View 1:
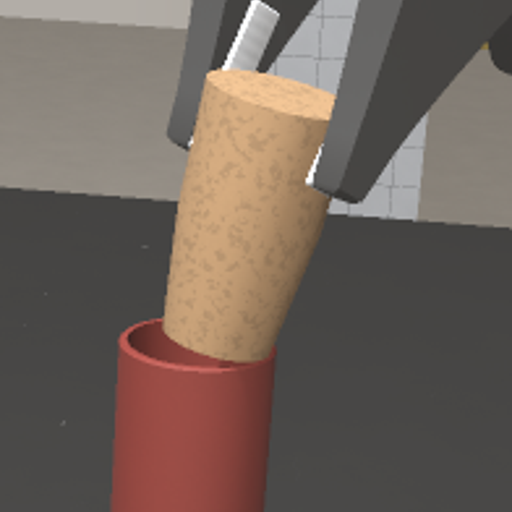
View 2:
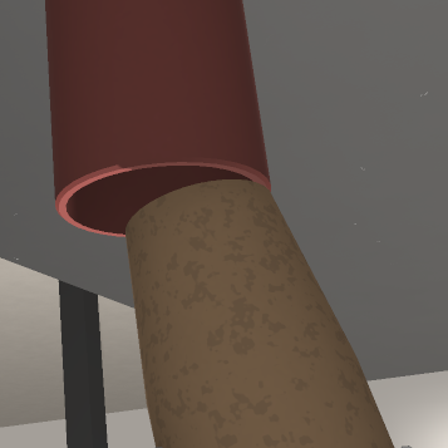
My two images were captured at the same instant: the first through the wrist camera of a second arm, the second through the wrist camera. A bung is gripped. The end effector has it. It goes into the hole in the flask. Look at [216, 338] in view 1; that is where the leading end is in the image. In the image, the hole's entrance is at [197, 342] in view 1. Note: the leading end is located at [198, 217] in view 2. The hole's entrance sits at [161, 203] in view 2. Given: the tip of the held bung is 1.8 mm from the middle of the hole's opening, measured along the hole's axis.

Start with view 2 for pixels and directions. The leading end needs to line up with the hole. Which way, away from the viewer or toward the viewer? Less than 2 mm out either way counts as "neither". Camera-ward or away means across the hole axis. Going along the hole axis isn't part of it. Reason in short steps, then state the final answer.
View 2: leading end at [198, 217], hole at [161, 203]
View 1: leading end at [216, 338], hole at [197, 342]
Let g be the gap along the axis, d the offset away from view 2's camera, and s the offset to the right in view 2
s ≈ 4.0 mm
In view 2 it looks 2.0 mm out along the axis: 0.94 g + 0.35 d - 0.01 s = 2.0
In view 1 it looks 0.7 mm out along the axis: 0.94 g - 0.28 d - 0.17 s = 0.7
Solving: g = 1.8 mm, d = 1.0 mm
So: neither

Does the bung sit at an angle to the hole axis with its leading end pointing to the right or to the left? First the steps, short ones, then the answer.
Leading end at [198, 217]
20 mm back along its center line: [250, 384]
If it were straight, that would be at [218, 392]
The difference has a component of 31.7 px to the right
At about 9.69 px/mm, that's 31.7 / 9.69 = 3.3 mm
Its rear end leans asin(3.3 / 20) = 9° that way, so its leading end points to the left
So: left

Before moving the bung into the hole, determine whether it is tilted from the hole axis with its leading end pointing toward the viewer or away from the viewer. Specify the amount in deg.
5° away
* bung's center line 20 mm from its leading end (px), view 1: [248, 218]
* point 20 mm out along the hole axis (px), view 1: [205, 219]
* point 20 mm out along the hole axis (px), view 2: [178, 375]
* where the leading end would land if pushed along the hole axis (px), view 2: [196, 203]
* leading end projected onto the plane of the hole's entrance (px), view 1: [215, 349]

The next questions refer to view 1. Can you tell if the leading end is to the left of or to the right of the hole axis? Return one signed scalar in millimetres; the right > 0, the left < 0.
2.9

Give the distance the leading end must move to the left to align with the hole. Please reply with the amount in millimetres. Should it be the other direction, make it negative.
2.9
